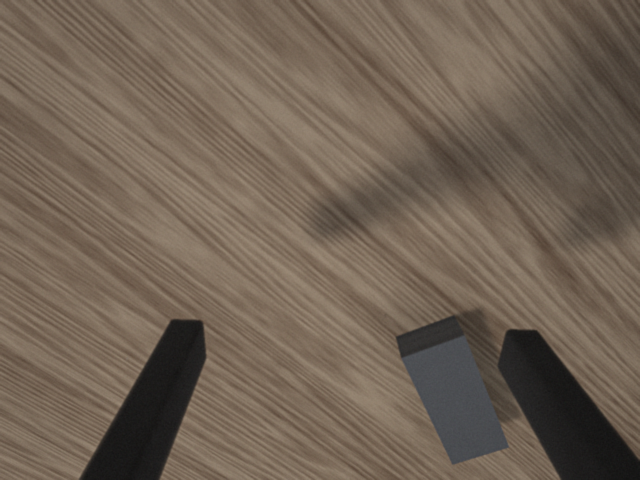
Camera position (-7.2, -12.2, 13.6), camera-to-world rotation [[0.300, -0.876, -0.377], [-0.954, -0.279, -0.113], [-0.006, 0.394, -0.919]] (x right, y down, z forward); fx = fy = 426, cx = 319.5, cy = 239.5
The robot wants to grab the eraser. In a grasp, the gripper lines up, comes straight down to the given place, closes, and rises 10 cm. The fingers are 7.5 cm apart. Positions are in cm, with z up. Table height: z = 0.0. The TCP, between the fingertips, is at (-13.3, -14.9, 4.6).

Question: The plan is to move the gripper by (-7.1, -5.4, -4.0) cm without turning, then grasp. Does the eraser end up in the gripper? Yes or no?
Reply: No
